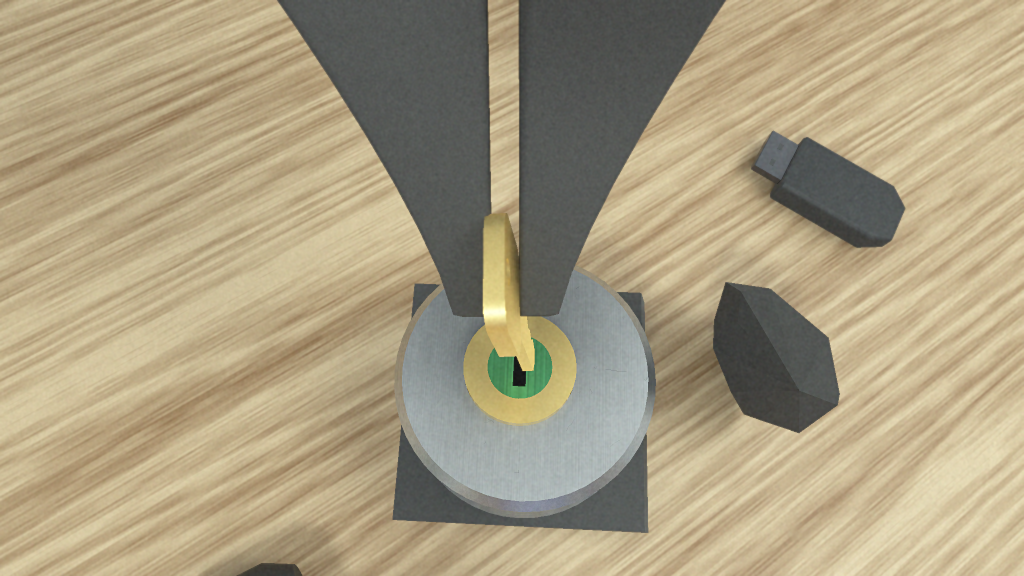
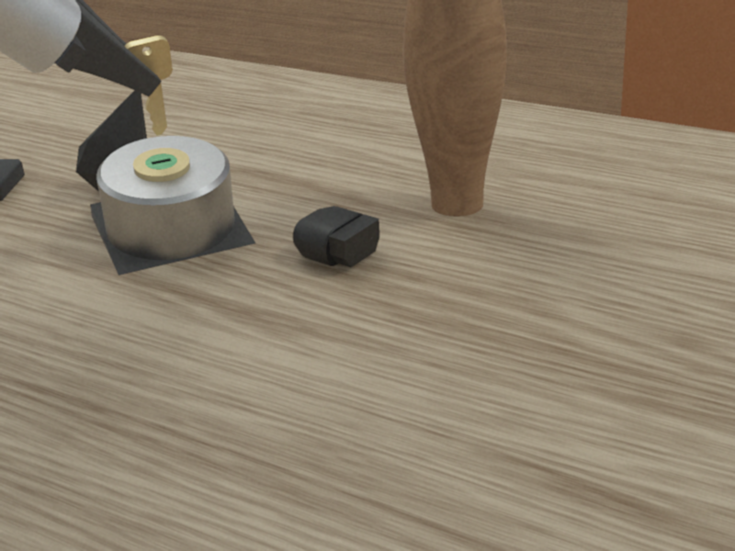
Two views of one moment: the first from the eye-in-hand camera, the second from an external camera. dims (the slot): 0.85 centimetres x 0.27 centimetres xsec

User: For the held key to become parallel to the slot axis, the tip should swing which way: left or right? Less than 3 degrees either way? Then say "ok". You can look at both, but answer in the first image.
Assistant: left

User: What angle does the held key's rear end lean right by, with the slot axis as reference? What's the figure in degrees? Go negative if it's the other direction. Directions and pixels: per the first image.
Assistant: -8

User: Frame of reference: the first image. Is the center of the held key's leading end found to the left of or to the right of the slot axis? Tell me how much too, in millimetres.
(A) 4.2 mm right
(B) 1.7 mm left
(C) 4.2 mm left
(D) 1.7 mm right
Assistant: D

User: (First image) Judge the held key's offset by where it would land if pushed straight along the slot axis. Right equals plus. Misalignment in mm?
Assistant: 1.7 mm

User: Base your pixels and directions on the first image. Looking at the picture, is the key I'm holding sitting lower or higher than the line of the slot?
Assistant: lower

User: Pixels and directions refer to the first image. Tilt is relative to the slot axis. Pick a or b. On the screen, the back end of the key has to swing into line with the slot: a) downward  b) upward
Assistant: a

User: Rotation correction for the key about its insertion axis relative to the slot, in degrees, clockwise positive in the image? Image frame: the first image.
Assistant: +3

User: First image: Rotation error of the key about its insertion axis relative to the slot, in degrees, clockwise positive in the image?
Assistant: -3
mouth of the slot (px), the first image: (519, 366)
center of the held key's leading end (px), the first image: (529, 355)
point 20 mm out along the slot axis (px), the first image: (520, 341)
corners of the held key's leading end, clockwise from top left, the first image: (524, 350), (534, 350), (534, 361), (524, 361)
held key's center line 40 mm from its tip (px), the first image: (499, 276)
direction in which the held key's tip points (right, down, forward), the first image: [0.13, 0.37, 0.92]
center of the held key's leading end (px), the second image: (158, 133)
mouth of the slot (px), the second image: (161, 161)
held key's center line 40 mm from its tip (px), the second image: (146, 52)
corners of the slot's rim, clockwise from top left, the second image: (150, 162), (170, 158), (171, 161), (152, 165)
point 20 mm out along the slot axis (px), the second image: (155, 119)
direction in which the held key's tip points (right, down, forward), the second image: [-0.01, 0.72, 0.69]
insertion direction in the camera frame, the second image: [0.01, 0.81, 0.59]
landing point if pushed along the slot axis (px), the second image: (162, 159)
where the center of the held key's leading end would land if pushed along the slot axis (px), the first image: (528, 370)

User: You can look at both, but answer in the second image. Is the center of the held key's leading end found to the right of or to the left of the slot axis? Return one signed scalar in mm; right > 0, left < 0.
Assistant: +0.5
